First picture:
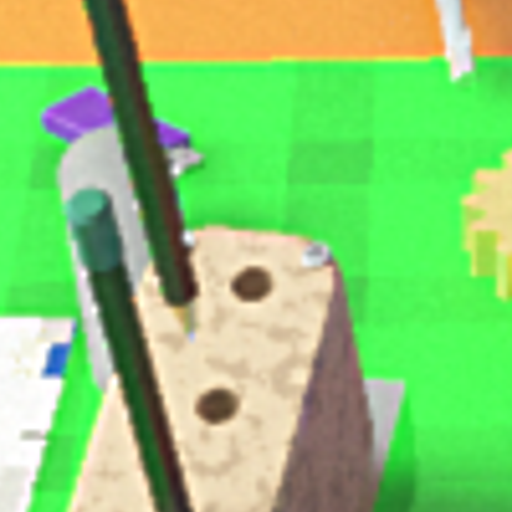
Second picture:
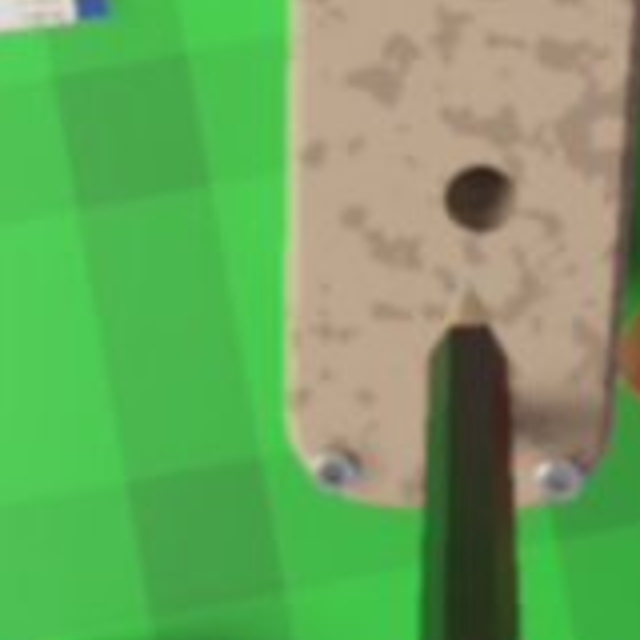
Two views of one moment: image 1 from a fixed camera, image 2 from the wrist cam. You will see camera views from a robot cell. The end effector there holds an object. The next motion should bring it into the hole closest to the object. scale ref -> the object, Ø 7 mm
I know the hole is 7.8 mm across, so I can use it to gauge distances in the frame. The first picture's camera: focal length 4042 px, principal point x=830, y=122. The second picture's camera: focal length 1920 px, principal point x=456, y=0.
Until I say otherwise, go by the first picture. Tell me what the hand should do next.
Move the object 1 mm right and 1 mm towards the camera. Then guide it straight in.
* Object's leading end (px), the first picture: x=192, y=340
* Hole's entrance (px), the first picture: x=217, y=405
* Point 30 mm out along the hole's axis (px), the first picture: x=190, y=299
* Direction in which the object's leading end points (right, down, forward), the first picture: [0.03, 0.63, 0.78]
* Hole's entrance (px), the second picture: x=481, y=199
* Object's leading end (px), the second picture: x=467, y=282
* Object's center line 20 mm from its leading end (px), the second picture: x=468, y=395
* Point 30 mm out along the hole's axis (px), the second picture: x=485, y=346
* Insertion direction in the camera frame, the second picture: [0.00, -0.32, 0.95]
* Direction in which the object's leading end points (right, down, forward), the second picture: [0.00, -0.32, 0.95]
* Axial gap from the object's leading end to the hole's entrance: 18 mm
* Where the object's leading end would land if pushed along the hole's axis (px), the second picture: x=466, y=198
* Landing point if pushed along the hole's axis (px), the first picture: x=209, y=404
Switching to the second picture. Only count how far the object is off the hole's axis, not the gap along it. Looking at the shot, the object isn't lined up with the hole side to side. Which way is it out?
Left
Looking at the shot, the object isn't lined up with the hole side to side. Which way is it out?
Left
